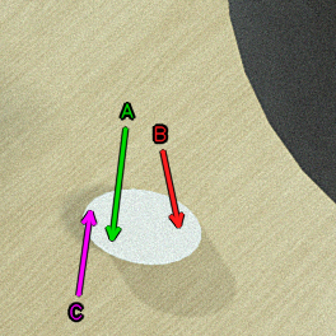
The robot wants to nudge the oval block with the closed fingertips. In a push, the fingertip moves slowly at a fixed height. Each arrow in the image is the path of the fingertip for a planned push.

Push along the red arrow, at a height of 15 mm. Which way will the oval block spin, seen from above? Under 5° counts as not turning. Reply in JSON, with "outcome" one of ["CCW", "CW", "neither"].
{"outcome": "CW"}
